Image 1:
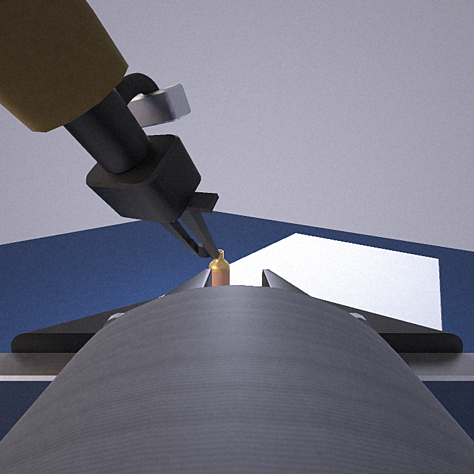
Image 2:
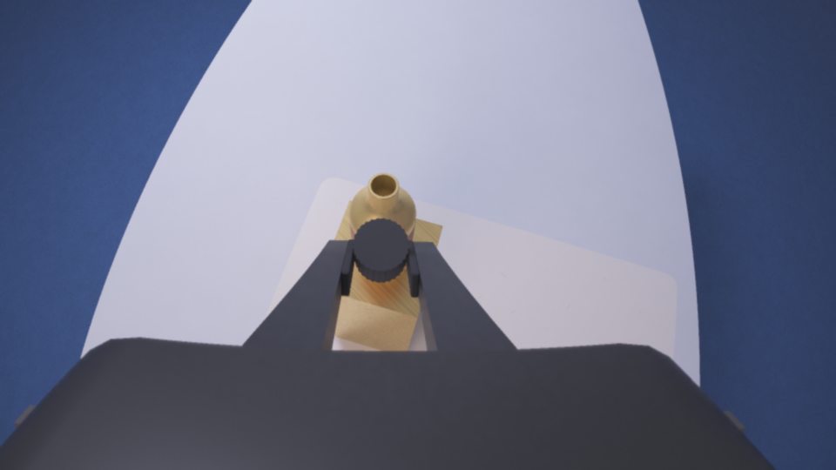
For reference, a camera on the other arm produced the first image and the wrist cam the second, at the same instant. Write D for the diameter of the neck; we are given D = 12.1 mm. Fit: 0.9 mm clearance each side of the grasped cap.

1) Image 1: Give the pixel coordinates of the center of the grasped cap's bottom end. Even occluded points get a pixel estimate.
(205, 254)

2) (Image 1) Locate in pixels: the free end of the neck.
(219, 251)

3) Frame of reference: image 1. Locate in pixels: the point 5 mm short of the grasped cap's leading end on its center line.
(205, 251)

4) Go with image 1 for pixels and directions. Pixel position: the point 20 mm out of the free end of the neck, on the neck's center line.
(219, 237)

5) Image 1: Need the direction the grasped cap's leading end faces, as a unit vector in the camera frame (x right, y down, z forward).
[0.02, 0.94, 0.34]

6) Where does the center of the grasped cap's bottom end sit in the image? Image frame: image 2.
(380, 257)

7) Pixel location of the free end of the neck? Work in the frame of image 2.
(383, 185)

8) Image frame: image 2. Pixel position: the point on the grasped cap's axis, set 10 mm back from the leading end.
(380, 248)

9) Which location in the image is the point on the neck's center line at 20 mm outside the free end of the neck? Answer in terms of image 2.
(384, 155)

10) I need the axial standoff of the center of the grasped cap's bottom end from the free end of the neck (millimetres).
4.8 mm

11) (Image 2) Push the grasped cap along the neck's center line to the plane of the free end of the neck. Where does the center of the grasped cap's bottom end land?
(380, 263)

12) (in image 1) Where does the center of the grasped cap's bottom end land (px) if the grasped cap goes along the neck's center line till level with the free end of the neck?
(205, 258)

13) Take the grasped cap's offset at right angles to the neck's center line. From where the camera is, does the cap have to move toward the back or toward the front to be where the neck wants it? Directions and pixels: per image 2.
back

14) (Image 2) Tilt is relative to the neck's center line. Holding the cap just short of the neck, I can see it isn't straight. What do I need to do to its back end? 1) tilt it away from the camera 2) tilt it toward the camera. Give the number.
1

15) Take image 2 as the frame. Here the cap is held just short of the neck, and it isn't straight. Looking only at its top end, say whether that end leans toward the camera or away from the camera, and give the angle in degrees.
Toward the camera, 5°
